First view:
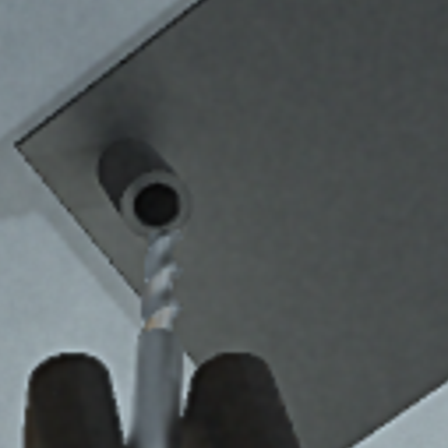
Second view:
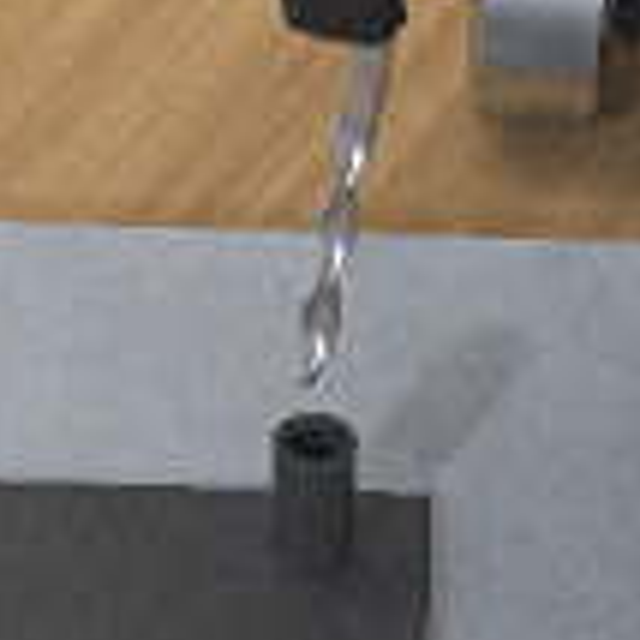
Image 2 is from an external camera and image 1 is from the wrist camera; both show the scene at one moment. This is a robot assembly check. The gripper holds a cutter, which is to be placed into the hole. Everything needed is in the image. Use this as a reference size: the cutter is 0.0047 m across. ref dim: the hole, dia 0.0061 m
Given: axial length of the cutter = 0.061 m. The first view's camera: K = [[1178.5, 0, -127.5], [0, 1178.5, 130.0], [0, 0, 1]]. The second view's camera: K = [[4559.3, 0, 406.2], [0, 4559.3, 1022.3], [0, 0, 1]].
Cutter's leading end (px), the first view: (165, 237)
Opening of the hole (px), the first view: (156, 205)
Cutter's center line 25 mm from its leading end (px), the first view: (161, 314)
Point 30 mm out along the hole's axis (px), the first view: (219, 289)
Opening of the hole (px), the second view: (314, 441)
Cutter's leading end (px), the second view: (307, 379)
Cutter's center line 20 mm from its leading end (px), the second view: (338, 221)
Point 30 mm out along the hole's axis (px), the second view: (319, 235)
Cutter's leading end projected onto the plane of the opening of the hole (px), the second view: (306, 431)
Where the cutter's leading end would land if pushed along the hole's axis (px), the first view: (151, 218)

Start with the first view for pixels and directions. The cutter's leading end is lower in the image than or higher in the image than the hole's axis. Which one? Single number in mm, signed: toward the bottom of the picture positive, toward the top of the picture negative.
+1.7

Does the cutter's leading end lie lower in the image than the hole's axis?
Yes

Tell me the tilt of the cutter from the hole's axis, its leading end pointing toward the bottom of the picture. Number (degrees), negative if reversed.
-1

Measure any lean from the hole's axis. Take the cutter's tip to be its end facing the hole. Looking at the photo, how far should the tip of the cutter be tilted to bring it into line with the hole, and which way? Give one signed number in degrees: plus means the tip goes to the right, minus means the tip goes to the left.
-14°

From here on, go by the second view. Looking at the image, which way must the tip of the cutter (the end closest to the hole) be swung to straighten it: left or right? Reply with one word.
right

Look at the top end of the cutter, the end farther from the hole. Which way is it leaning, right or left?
Right

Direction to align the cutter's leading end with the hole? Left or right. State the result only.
Right

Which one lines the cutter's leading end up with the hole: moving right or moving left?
Right
